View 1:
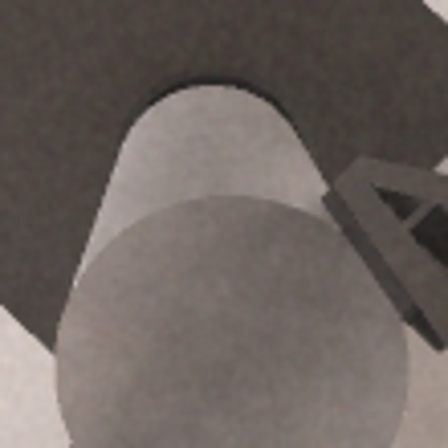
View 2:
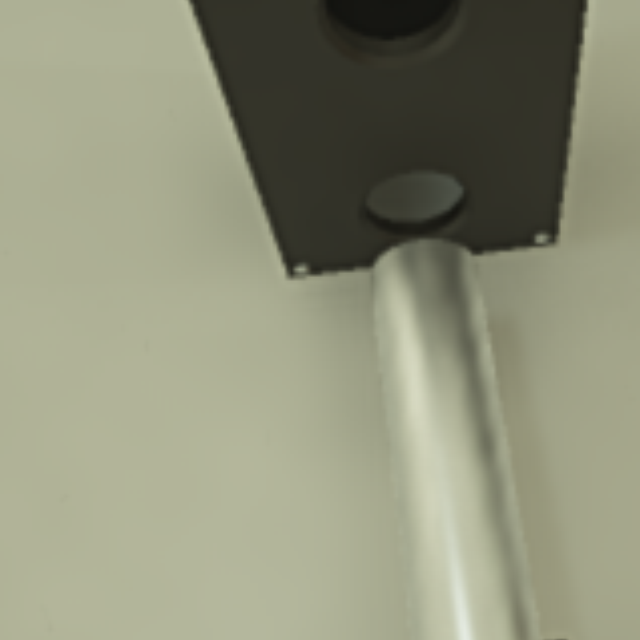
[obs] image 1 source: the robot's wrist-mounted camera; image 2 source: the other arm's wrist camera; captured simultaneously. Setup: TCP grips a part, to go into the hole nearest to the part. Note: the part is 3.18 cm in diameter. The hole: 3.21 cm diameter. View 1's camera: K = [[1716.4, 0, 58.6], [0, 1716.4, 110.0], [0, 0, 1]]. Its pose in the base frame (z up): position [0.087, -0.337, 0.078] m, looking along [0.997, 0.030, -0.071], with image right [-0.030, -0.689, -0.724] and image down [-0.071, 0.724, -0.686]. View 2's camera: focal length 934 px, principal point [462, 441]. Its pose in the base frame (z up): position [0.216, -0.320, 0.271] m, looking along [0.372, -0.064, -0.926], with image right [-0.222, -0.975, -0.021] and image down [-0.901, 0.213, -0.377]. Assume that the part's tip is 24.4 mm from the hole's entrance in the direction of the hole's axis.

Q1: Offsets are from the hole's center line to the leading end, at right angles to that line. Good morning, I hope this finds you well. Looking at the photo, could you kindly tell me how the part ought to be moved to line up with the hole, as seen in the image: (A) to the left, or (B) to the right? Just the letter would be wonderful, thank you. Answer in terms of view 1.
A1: B

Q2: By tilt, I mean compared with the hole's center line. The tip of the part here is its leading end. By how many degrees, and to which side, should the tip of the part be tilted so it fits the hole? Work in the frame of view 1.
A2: 3° to the left

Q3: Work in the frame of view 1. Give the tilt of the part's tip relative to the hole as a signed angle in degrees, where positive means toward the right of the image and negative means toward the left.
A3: +3°

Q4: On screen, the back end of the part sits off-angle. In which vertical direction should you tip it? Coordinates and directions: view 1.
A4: Down

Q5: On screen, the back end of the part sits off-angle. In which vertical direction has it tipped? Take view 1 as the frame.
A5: Up
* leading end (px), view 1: [211, 181]
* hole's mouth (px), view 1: [214, 165]
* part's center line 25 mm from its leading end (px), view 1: [213, 203]
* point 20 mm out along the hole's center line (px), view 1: [221, 185]
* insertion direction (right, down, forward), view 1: [0.03, -0.14, 0.99]
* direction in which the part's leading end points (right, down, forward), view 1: [0.08, -0.09, 0.99]
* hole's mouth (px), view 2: [416, 210]
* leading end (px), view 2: [424, 273]
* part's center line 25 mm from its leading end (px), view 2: [434, 344]
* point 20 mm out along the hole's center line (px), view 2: [423, 265]
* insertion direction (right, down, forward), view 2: [-0.13, -0.92, 0.38]
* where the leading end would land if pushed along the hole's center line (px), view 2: [414, 205]
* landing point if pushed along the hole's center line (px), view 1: [204, 157]

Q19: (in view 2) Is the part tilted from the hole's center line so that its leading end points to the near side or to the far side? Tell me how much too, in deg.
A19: 4 deg to the far side

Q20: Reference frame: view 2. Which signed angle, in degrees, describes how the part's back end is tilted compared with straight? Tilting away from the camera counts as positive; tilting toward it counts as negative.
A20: -4°

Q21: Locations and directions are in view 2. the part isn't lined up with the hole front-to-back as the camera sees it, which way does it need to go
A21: back, away from the camera

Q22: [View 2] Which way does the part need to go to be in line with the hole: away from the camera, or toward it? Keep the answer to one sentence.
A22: It needs to go away from the camera.
